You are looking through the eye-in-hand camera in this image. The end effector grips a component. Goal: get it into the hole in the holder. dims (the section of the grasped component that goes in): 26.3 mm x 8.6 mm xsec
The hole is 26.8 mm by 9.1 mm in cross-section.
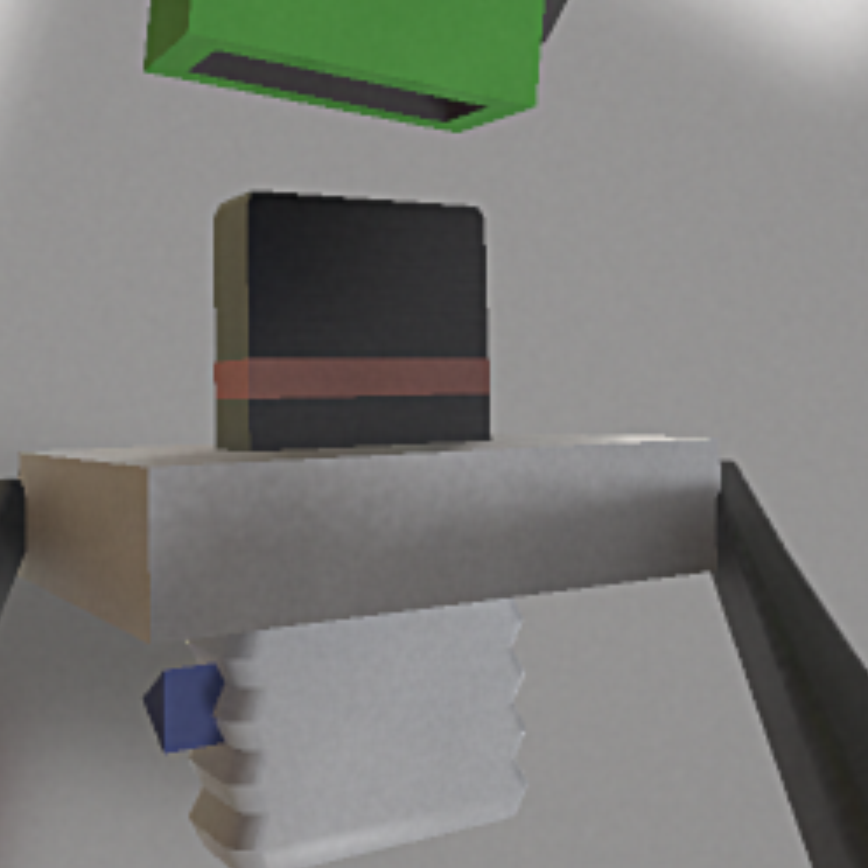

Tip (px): (352, 204)
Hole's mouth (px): (340, 89)
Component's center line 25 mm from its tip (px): (357, 453)
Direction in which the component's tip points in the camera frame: [-0.02, -1.00, 0.08]
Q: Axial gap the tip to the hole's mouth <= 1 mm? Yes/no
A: No
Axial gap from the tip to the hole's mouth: 9 mm
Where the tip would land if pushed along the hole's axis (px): (360, 116)
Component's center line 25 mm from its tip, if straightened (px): (330, 452)
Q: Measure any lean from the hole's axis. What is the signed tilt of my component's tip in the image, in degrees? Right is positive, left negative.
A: -6°
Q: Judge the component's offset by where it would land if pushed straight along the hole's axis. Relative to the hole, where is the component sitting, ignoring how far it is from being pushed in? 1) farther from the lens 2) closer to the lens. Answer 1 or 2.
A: 1
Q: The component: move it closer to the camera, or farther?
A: Closer
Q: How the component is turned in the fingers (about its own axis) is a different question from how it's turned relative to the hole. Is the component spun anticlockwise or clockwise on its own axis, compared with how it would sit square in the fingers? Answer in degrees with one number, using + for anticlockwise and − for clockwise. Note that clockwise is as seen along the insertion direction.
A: -30
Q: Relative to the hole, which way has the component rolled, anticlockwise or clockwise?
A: Clockwise
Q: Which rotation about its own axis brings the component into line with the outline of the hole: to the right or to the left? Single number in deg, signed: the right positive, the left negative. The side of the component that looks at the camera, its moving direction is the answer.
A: -4
